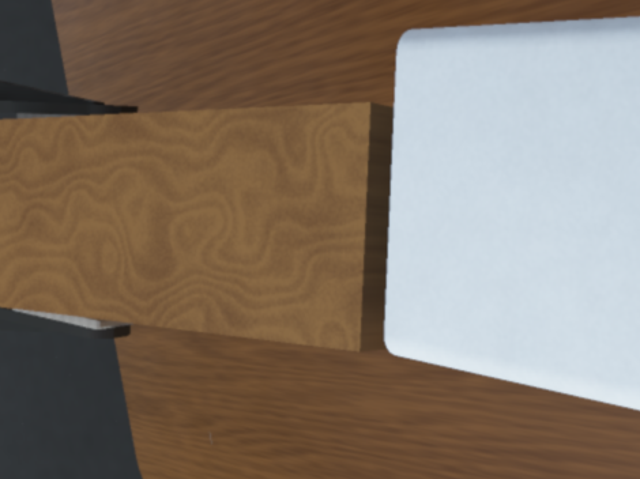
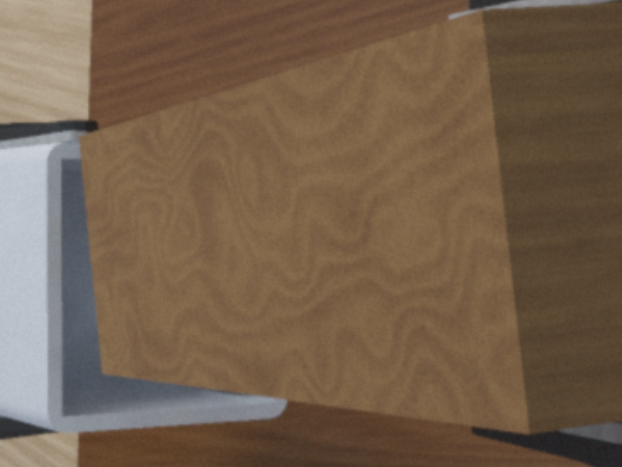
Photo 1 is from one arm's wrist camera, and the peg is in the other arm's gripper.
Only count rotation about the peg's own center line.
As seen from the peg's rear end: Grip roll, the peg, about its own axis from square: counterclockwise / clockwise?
Counterclockwise
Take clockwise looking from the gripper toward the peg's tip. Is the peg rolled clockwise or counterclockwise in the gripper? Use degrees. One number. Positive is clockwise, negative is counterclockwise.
-5
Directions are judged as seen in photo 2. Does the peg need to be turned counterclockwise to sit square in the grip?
No
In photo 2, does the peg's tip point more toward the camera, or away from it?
Away
